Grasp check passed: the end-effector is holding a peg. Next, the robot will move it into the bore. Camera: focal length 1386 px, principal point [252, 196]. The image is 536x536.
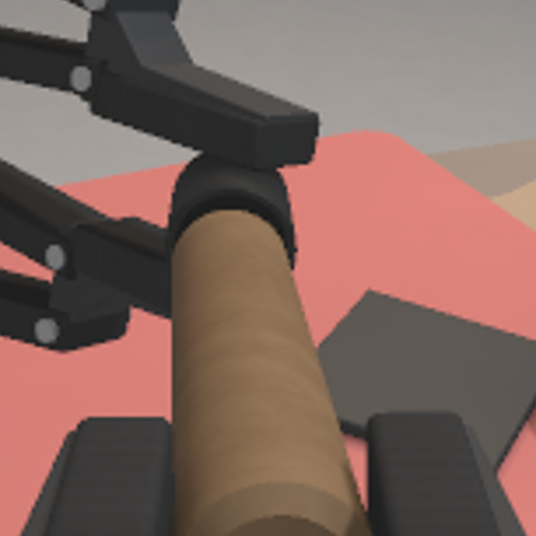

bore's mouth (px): [230, 251]
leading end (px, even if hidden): [228, 262]
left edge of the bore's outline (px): [172, 251]
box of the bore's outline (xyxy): [172, 194, 288, 305]
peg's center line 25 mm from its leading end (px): [236, 313]
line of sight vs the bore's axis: 17°
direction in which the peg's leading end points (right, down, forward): [-0.06, -0.22, 0.97]
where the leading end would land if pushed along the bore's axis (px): [228, 232]
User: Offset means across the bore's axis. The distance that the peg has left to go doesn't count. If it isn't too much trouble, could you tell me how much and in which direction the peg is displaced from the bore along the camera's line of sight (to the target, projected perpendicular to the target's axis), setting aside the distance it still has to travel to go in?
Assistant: 3 mm toward the camera
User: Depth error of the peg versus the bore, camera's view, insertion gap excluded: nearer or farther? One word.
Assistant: nearer
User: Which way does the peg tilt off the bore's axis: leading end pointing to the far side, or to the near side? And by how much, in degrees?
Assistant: far side, 1°
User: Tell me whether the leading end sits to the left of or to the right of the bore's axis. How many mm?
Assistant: 0 mm
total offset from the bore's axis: 3 mm
